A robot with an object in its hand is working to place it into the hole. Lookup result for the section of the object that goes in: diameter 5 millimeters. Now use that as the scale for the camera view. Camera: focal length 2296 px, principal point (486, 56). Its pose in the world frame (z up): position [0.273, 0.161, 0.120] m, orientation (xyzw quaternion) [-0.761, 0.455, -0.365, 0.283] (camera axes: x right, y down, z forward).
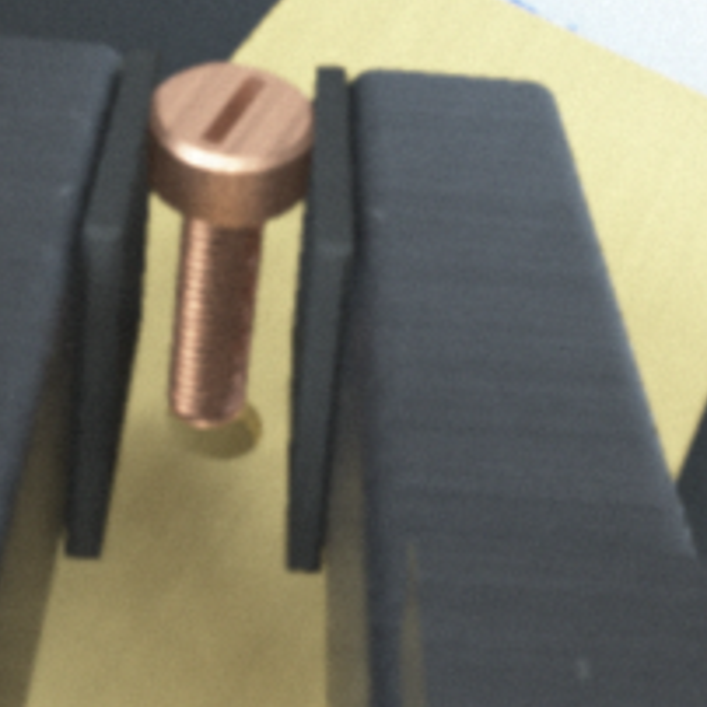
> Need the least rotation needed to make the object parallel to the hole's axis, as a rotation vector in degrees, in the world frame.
[9, 3, 0]
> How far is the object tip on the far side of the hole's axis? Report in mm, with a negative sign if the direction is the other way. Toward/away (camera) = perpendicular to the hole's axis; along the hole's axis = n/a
-0.6
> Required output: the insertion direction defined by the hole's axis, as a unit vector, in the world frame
[0.00, 0.00, -1.00]
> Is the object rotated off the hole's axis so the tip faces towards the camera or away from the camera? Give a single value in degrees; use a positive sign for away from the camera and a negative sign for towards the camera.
+1
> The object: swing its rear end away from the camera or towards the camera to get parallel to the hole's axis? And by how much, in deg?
1 deg away
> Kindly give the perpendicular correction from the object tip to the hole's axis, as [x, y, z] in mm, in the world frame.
[0.7, -0.8, 0.0]
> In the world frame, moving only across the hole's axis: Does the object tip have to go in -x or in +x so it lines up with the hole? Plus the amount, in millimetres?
0.7 mm +x
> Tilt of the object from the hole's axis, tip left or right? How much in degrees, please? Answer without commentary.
9 deg right
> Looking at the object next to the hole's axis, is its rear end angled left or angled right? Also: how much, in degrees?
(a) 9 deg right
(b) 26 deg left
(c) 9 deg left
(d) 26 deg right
c
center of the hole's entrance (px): (214, 421)
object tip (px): (205, 400)
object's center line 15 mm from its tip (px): (223, 220)
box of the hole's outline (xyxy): [166, 385, 262, 459]
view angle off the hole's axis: 44 deg
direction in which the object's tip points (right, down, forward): [-0.14, 0.79, 0.60]
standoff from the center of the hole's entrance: 2.1 mm
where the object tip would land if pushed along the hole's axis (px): (198, 423)
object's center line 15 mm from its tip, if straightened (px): (264, 226)
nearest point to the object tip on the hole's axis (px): (222, 399)
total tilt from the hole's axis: 9 deg
